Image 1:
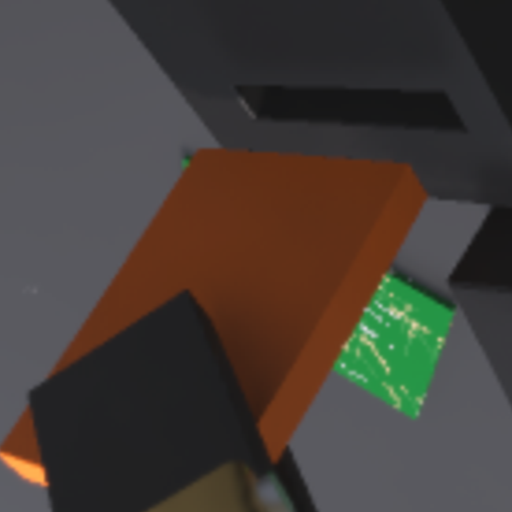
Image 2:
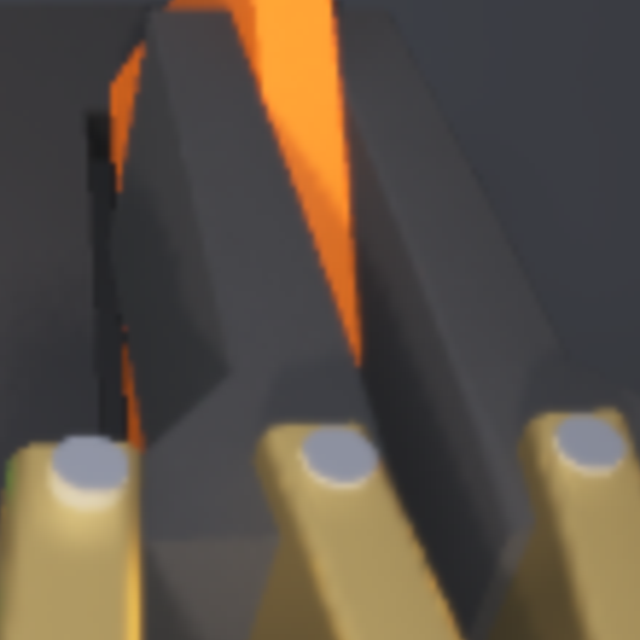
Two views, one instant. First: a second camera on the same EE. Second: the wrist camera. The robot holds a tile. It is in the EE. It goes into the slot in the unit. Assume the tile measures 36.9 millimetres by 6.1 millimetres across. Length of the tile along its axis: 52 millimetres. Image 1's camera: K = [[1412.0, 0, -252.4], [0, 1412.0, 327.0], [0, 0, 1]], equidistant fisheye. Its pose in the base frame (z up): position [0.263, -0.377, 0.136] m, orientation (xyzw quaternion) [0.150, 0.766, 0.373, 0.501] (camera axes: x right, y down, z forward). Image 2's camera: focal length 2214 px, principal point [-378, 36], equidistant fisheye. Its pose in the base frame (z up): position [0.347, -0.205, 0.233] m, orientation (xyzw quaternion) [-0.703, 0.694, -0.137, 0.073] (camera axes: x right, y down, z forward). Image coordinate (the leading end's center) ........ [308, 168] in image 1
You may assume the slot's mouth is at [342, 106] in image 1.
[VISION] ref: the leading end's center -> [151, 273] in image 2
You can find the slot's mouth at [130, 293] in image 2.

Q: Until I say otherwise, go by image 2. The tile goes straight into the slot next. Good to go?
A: Yes. It's lined up and straight, so push it straight in.
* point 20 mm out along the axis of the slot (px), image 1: [275, 220]
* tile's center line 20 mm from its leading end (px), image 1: [236, 287]
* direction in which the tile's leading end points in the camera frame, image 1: [0.59, -0.79, 0.17]
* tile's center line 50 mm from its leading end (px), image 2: [296, 143]
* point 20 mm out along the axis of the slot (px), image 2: [176, 253]
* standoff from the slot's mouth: 1.09 cm
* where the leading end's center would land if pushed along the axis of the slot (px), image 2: [127, 294]
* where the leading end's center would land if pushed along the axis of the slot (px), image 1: [343, 108]
